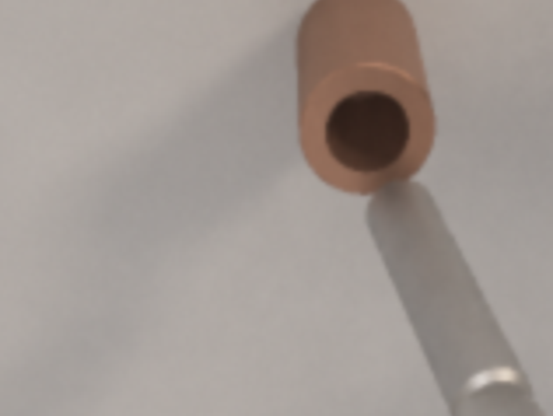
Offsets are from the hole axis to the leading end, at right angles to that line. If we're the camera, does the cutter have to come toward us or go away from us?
toward us

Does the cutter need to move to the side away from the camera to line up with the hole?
No

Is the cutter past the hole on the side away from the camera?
Yes

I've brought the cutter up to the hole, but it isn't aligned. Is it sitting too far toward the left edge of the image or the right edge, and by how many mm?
The right edge, 2.9 mm

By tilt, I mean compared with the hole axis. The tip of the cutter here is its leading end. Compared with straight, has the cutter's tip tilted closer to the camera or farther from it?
Closer to the camera.

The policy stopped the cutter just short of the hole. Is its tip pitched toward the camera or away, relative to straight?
Its tip is pitched toward the camera.

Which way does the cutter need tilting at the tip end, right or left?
Right
